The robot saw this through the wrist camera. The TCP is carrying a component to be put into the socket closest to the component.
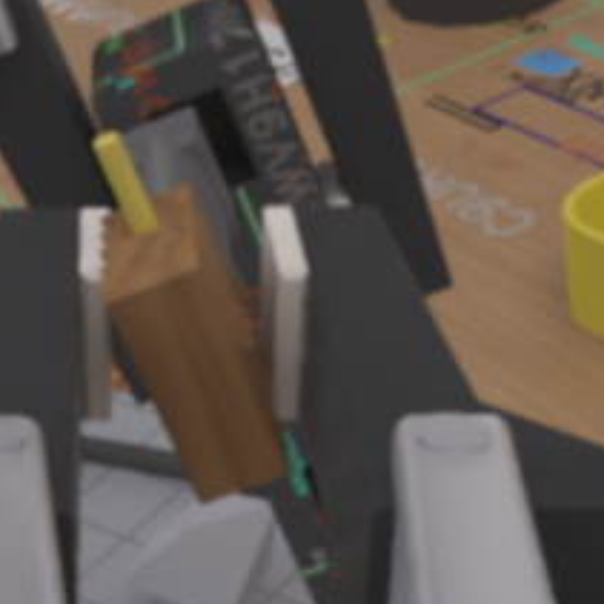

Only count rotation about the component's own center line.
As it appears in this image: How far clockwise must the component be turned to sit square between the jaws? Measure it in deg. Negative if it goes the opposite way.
23

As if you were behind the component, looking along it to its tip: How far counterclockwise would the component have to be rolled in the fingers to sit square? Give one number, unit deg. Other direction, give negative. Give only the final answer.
-23
